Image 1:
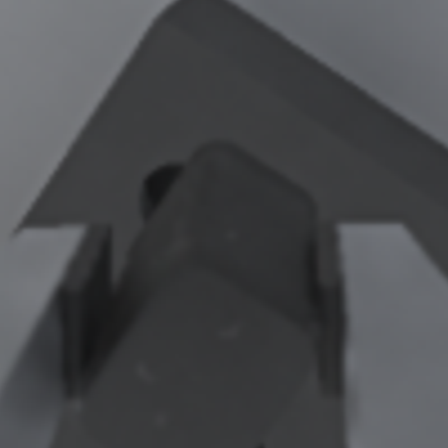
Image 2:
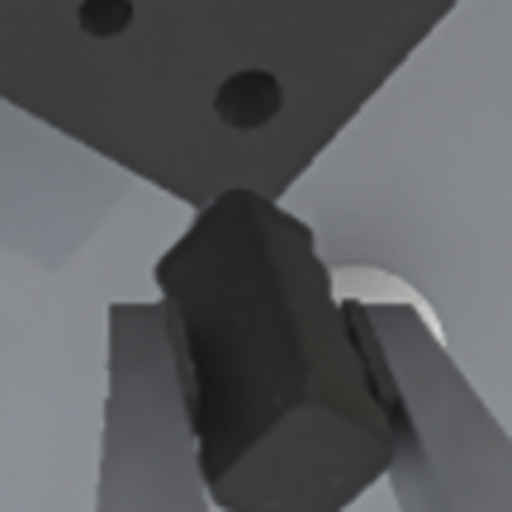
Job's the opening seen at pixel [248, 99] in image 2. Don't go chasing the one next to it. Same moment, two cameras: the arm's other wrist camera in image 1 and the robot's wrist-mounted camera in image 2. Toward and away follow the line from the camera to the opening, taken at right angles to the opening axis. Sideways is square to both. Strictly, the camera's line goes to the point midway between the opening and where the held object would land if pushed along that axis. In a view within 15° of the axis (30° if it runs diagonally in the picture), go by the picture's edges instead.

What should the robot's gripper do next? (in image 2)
Tilt the held fitting's back end 4 degrees right, pivoting on its tip. Shift the held fitting 8.8 mm right. Then guide it straight in.
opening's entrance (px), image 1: (177, 201)
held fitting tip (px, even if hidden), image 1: (225, 218)
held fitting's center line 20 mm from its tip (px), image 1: (212, 294)
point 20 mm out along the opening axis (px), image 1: (142, 263)
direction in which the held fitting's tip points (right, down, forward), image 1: [-0.01, -0.17, 0.99]
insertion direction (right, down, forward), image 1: [0.06, -0.17, 0.98]
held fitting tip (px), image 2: (223, 226)
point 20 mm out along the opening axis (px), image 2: (298, 193)
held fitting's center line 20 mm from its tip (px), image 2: (261, 347)
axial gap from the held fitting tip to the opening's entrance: 19.5 mm
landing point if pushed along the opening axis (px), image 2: (182, 131)
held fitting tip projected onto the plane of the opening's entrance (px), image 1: (248, 164)

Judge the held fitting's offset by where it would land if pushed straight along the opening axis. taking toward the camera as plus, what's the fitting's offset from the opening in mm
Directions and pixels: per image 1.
+7.2 mm

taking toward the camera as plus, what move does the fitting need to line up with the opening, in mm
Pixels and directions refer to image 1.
-7.2 mm
